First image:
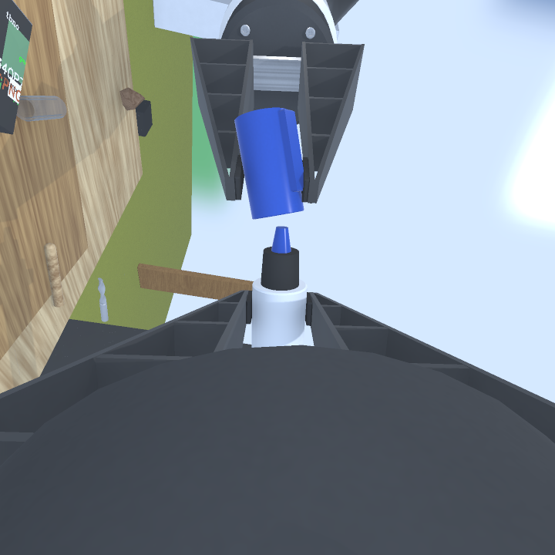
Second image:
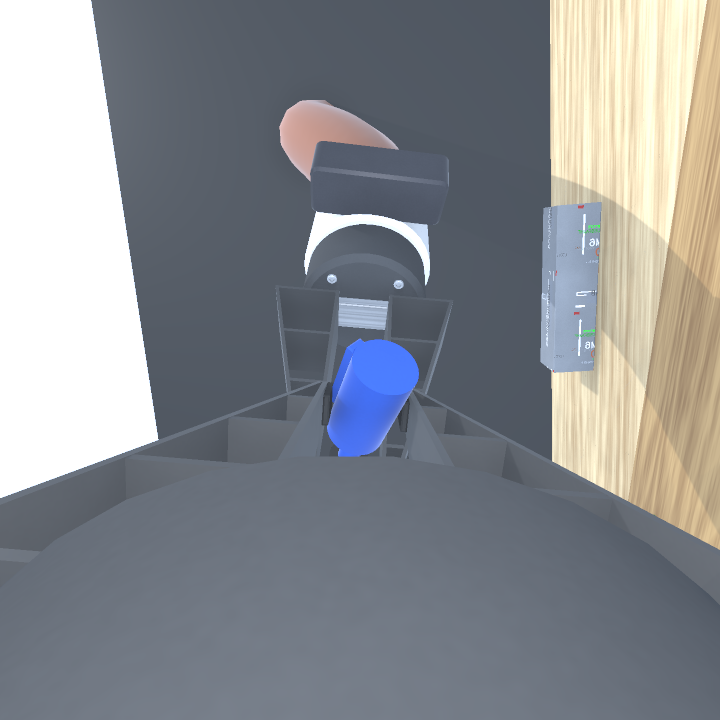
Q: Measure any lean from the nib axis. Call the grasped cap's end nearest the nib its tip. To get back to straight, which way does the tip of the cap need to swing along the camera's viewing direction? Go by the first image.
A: Away from the camera
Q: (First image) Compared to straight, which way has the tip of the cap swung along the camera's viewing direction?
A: Toward the camera
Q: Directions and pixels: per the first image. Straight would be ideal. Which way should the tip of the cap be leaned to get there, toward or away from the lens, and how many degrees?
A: Away from the lens, 9°
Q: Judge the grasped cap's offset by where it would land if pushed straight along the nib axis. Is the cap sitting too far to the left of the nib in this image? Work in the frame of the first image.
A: Yes
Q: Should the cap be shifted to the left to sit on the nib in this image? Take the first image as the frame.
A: No
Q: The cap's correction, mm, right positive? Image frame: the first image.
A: 2 mm
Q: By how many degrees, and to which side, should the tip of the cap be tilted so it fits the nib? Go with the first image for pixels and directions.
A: 12° to the left
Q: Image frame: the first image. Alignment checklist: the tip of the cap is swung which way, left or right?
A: right
